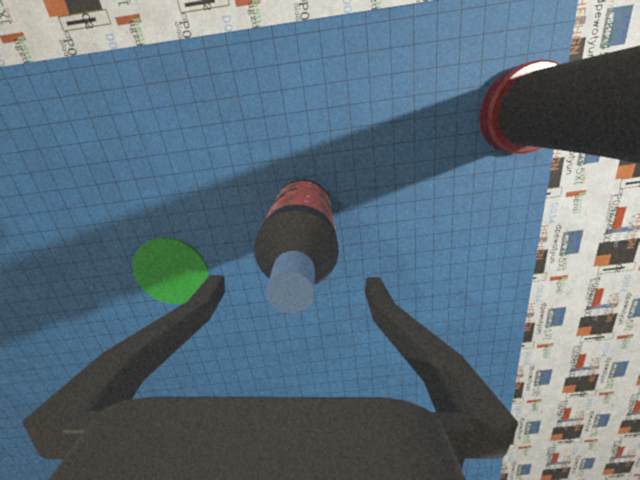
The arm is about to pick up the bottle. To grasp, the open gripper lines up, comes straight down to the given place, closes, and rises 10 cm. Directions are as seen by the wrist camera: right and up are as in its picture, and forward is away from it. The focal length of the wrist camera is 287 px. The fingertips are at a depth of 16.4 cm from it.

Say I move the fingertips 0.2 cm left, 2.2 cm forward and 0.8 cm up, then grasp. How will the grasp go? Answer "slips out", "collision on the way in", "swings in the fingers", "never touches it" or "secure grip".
secure grip

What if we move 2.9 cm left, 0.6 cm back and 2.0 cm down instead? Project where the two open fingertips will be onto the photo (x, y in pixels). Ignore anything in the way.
[167, 323] and [313, 324]

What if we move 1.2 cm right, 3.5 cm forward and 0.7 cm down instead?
[259, 286] and [375, 287]
